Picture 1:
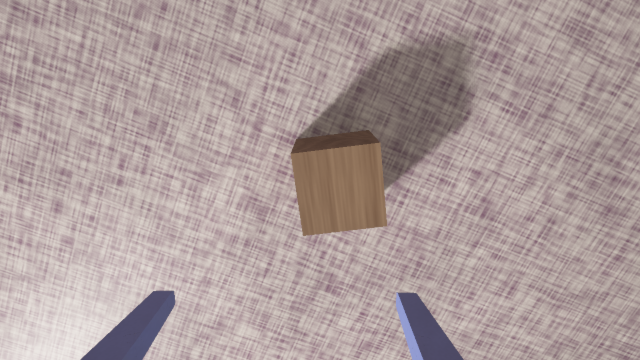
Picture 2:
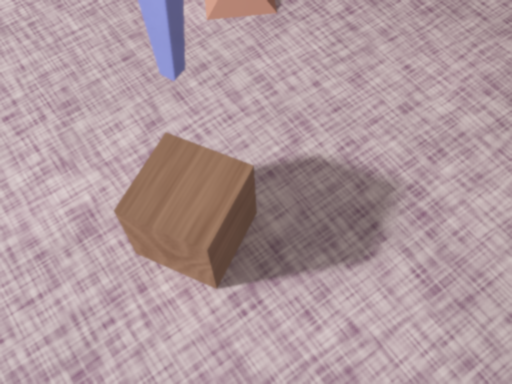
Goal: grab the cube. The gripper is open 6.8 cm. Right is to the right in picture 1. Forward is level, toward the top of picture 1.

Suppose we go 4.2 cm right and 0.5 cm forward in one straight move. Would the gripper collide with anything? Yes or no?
No
